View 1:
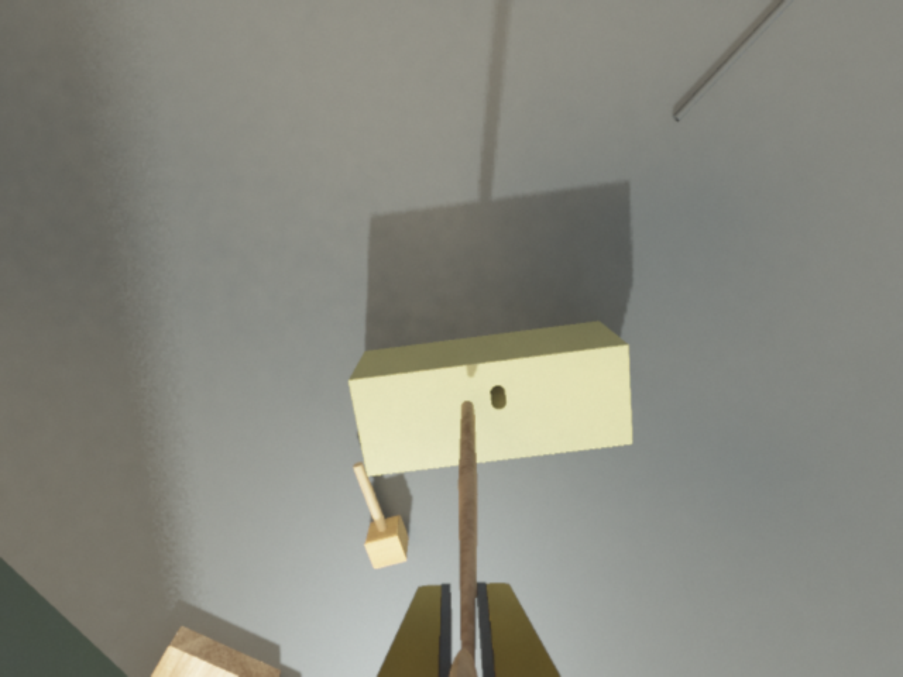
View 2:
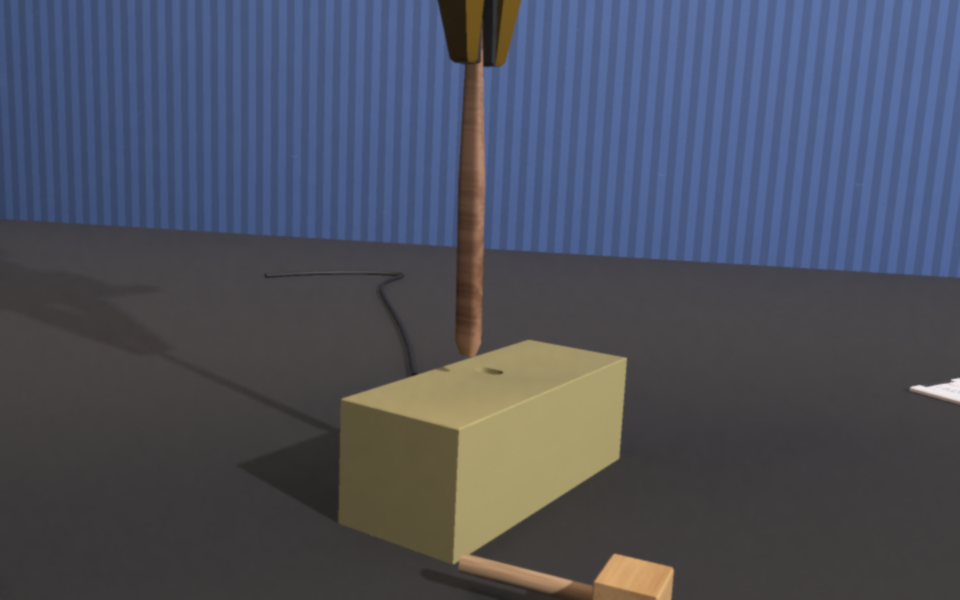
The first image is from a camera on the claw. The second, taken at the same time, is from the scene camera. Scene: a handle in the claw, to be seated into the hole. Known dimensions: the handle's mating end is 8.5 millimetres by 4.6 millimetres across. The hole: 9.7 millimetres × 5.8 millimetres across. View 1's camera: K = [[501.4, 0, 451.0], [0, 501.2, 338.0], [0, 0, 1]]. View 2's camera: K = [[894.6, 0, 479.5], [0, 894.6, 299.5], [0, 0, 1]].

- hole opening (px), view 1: (498, 397)
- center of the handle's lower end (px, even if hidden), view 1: (468, 407)
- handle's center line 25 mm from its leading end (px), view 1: (468, 439)
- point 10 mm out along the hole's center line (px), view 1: (501, 408)
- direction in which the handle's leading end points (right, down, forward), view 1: [0.03, -0.27, 0.96]
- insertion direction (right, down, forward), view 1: [-0.01, -0.26, 0.96]
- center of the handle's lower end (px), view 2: (467, 354)
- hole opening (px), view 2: (488, 370)
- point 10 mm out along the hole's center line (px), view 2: (490, 339)
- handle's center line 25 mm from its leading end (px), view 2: (469, 273)
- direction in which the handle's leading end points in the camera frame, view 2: [-0.02, 0.98, 0.21]
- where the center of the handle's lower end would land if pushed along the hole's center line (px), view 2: (466, 377)
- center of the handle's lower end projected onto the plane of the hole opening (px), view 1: (467, 399)

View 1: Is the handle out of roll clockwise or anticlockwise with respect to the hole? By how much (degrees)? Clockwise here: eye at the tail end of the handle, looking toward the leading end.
1° clockwise

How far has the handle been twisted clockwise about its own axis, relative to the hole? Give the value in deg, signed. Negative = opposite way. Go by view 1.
1

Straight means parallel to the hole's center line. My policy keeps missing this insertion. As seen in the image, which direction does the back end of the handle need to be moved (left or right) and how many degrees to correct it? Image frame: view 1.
Right, 2 degrees

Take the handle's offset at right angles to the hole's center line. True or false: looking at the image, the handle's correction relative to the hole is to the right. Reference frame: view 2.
True
